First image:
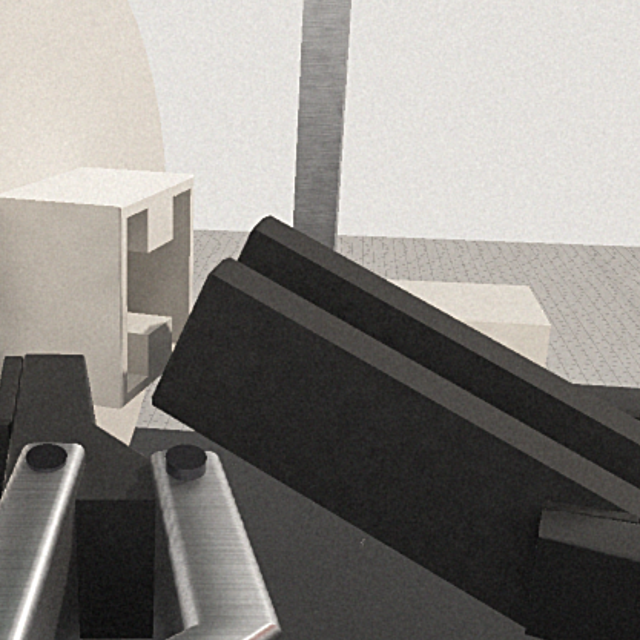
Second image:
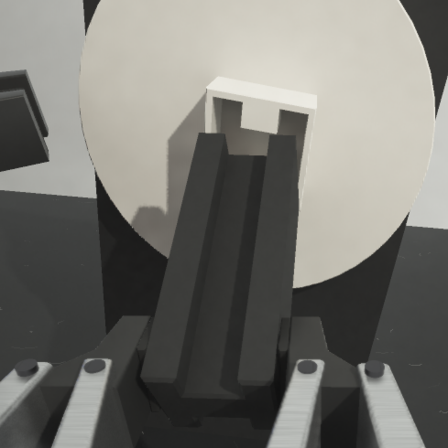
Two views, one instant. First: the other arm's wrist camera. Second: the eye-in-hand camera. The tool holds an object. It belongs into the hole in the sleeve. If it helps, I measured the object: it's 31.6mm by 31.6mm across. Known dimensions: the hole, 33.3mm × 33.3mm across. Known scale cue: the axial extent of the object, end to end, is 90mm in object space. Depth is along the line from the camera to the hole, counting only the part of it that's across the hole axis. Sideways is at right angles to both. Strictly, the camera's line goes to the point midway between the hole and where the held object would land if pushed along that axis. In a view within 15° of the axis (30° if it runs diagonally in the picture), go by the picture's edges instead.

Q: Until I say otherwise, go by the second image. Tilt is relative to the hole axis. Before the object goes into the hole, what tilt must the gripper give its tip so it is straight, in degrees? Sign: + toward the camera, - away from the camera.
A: -24°

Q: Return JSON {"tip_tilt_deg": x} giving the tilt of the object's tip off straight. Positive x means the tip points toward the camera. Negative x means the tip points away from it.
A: {"tip_tilt_deg": 24}

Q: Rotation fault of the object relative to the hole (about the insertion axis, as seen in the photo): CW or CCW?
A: CCW

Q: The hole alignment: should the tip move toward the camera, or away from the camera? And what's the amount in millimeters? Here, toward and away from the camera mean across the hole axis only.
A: toward, 2.9 mm

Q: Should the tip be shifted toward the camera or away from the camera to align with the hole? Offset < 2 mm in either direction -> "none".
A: toward

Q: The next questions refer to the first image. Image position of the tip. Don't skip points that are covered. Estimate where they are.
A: [208, 306]

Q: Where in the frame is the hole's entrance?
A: [160, 286]

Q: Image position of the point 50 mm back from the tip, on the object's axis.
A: [436, 437]

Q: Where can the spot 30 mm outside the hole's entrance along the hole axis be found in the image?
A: [309, 302]

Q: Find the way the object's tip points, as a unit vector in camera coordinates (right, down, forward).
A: [-0.85, -0.51, 0.14]

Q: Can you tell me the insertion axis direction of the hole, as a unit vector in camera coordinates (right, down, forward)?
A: [-0.93, -0.13, 0.35]

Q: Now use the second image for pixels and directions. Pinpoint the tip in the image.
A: [252, 170]

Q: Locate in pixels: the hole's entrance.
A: [256, 153]

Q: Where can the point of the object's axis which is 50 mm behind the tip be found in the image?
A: [235, 285]

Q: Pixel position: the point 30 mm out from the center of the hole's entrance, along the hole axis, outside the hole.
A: [246, 179]

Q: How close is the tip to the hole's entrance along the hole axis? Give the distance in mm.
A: 9.9 mm

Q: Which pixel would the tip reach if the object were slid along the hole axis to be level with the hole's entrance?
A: [255, 162]

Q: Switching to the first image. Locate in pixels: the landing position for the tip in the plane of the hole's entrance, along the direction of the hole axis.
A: [160, 301]
